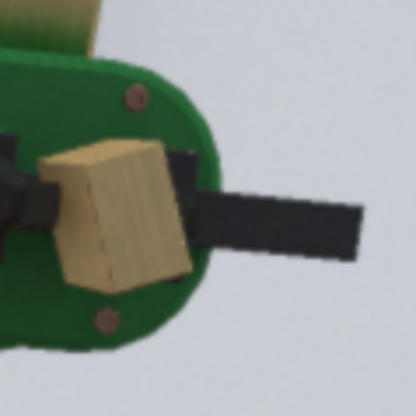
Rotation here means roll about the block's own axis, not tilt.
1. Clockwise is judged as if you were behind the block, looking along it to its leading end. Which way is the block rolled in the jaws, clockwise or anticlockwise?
clockwise

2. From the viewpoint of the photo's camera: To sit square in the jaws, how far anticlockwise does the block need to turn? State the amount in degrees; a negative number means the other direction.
-21.6
